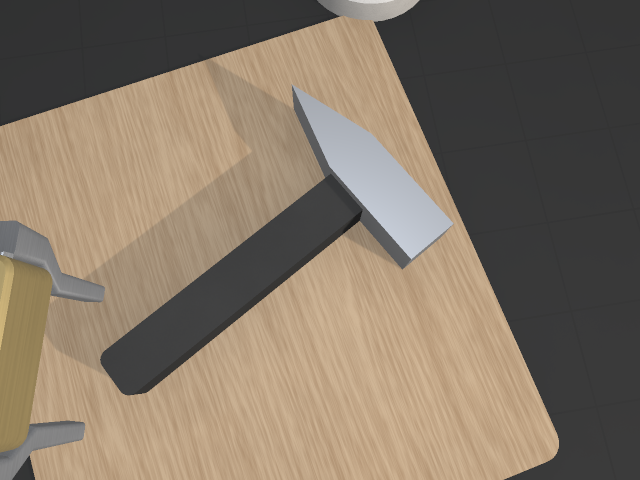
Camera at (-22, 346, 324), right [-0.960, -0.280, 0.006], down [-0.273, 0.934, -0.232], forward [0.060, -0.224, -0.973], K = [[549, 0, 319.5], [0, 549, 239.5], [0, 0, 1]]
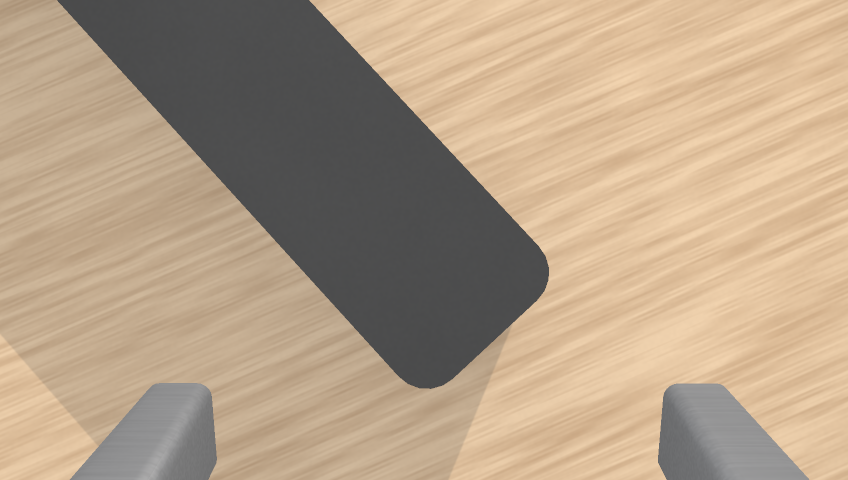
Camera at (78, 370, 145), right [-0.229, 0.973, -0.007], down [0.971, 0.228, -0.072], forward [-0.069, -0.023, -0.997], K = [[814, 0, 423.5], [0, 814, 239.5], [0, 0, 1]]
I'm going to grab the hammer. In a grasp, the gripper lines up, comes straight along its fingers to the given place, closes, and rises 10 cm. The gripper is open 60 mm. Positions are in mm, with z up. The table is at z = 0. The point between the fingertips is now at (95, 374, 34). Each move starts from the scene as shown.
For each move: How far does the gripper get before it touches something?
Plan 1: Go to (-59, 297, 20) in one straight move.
About 103 mm
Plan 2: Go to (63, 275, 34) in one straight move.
All the way
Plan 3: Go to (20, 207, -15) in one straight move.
About 31 mm
